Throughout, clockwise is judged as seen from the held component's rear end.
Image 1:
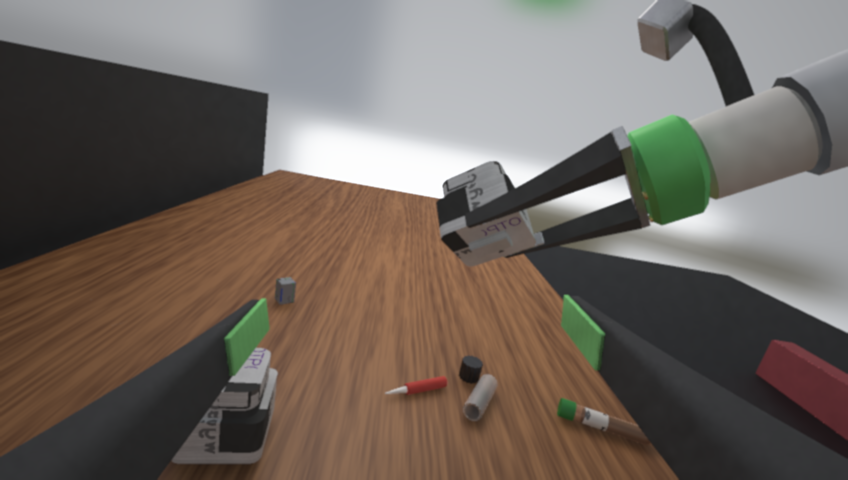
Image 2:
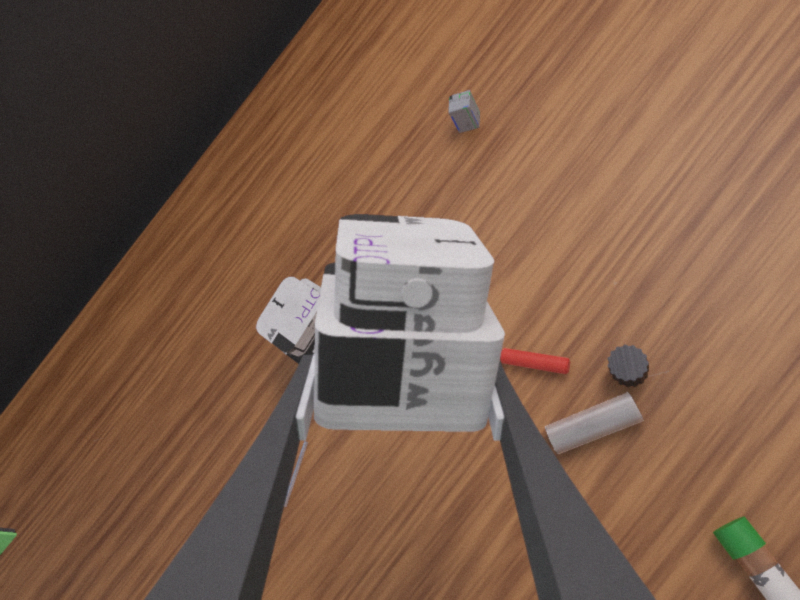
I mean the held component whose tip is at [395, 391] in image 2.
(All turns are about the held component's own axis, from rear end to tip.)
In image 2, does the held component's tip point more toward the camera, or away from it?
Away
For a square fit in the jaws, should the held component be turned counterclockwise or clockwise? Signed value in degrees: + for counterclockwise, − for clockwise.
-5
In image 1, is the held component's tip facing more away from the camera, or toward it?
Toward
